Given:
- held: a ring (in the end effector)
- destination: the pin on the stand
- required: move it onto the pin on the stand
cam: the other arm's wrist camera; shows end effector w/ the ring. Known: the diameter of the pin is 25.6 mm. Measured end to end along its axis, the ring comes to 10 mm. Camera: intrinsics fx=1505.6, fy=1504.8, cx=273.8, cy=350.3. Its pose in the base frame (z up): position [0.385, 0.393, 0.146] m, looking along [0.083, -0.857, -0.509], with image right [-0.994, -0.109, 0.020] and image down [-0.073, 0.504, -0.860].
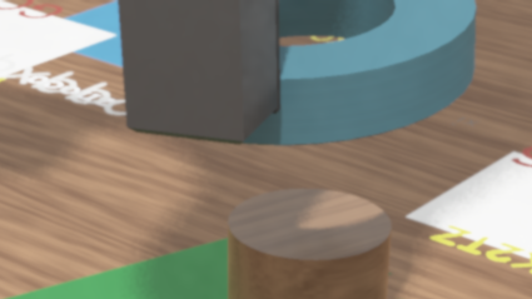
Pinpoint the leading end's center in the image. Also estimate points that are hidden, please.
(300, 71)
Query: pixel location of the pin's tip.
(309, 222)
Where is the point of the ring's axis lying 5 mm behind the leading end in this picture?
(298, 39)
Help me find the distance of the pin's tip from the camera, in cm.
23.6 cm
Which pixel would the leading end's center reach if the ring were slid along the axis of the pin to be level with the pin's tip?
(295, 229)
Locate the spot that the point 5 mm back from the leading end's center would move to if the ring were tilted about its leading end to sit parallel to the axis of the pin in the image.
(301, 38)
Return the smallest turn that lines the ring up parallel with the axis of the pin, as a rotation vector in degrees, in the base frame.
[3, -4, 0]
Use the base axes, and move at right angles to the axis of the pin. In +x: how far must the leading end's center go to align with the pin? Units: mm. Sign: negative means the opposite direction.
-2.0
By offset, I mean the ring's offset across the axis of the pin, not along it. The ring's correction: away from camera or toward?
Away from the camera.
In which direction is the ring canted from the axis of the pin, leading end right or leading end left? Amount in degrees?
Right, 4.1°
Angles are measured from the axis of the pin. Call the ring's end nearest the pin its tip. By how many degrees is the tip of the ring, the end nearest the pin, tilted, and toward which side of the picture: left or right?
4.1° to the right
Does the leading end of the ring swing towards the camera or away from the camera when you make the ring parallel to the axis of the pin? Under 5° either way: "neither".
neither
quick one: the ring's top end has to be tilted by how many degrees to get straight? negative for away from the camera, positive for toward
-2.6°
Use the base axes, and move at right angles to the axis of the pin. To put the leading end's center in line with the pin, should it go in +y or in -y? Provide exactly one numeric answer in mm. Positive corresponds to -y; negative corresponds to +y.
2.8
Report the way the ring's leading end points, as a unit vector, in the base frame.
[-0.07, -0.05, -1.00]
